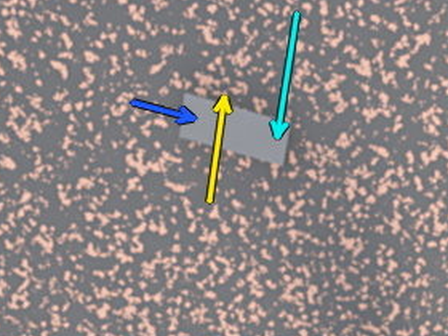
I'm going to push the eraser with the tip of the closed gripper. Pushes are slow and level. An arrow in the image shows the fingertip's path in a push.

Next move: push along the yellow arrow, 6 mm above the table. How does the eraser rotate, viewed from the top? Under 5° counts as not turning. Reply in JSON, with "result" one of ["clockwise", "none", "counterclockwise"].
{"result": "clockwise"}
